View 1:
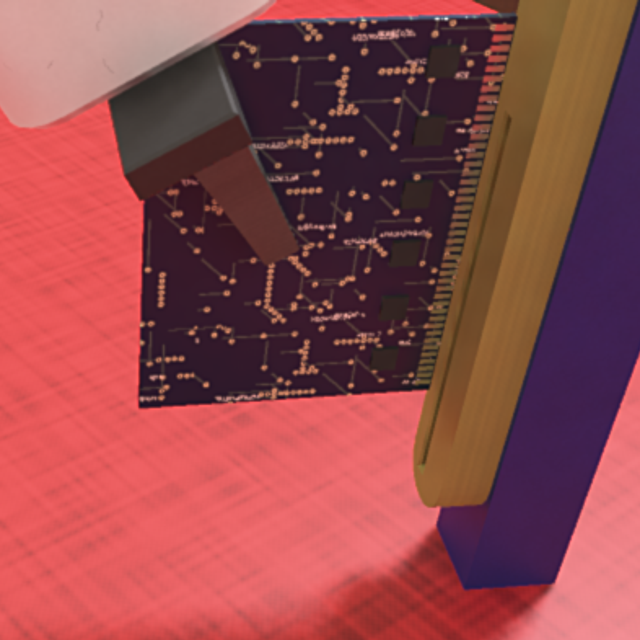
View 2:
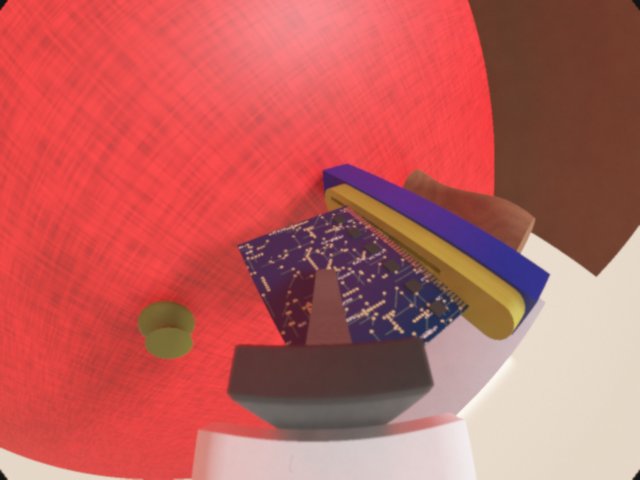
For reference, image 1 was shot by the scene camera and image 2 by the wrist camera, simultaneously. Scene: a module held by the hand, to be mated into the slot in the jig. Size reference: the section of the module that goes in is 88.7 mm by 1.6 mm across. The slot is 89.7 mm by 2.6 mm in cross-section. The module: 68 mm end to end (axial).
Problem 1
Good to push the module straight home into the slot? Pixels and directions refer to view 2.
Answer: Not yet. Turn the module 3° counterclockwise, as seen from its back end. Shift the module 14.9 mm up in the image and 15.2 mm away from the camera. Then slide it straight in.
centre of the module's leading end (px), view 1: (467, 223)
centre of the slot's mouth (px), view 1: (459, 311)
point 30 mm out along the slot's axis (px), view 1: (325, 316)
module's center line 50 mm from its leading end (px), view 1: (229, 234)
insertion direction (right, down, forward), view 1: [0.99, -0.06, 0.15]
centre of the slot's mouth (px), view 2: (374, 227)
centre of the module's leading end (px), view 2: (399, 247)
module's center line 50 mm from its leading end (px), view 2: (307, 291)
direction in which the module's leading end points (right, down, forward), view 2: [0.87, -0.34, 0.36]
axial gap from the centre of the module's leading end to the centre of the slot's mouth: 2.6 mm
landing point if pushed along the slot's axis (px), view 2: (402, 245)
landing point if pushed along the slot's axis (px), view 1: (479, 223)
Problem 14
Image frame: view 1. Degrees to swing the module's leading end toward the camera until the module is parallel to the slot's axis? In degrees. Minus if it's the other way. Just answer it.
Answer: -1
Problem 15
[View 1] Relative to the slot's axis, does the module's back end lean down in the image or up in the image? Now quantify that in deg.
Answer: down, 1°
